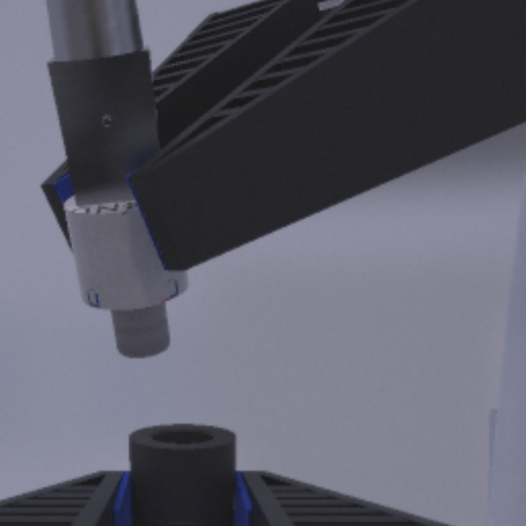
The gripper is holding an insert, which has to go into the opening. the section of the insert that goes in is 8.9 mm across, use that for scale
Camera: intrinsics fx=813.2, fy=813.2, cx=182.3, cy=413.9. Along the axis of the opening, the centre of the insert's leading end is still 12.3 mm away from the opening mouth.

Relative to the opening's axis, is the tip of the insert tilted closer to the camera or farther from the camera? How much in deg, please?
17° farther

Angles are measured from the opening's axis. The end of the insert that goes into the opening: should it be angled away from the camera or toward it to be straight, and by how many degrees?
Toward the camera, 17°

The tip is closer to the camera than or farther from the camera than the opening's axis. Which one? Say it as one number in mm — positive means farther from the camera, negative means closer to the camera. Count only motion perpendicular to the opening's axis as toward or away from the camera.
11.5

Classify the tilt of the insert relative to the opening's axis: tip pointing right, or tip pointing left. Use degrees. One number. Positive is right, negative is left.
7

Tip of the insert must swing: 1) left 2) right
1
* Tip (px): [144, 347]
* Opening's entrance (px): [182, 435]
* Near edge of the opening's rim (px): [183, 443]
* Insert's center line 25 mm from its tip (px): [121, 196]
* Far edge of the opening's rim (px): [182, 428]
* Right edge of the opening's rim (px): [213, 435]
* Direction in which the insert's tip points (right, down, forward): [0.12, 0.87, 0.49]
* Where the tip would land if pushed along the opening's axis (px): [144, 420]
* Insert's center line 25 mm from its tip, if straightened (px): [142, 190]
